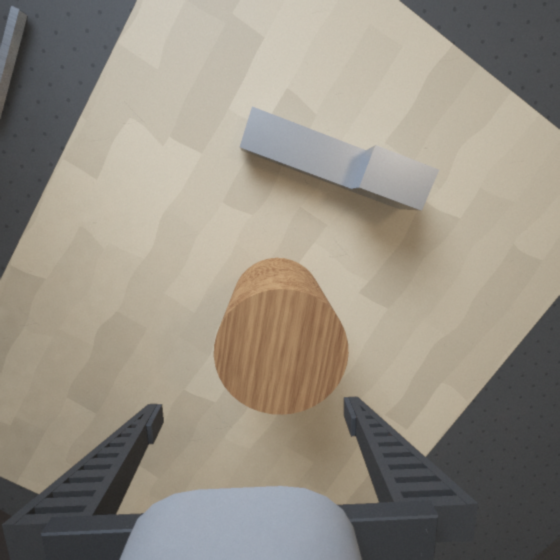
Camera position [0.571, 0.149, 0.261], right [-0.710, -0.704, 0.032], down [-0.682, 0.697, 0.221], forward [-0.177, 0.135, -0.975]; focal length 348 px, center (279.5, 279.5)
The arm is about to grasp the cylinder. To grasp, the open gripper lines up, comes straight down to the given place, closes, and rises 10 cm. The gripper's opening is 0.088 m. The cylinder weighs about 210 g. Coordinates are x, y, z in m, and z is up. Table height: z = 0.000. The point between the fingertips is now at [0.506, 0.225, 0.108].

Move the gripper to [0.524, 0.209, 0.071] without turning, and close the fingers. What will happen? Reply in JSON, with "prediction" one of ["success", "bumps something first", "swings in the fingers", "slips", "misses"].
{"prediction": "bumps something first"}

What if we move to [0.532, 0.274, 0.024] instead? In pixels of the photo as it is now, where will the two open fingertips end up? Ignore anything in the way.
[125, 366] and [247, 362]

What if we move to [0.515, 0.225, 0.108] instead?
[149, 401] and [330, 394]

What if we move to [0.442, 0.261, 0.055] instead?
[224, 458] and [352, 453]

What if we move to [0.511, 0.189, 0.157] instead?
[180, 421] and [440, 411]

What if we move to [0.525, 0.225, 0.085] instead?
[148, 366] and [311, 361]

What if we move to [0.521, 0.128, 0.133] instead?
[284, 259] and [516, 253]

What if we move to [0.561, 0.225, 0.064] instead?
[113, 309] and [264, 305]

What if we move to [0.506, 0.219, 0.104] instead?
[173, 400] and [349, 394]
